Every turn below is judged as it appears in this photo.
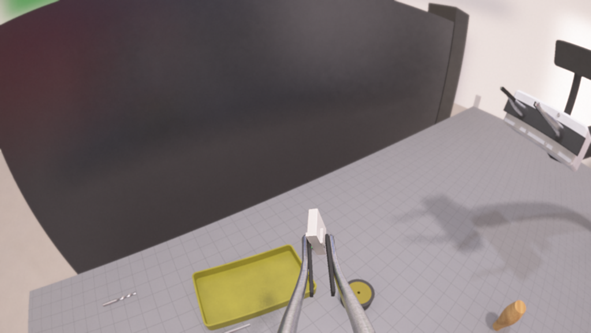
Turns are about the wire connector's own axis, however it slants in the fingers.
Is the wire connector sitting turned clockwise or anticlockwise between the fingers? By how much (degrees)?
17 degrees anticlockwise
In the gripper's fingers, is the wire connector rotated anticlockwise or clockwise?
Anticlockwise
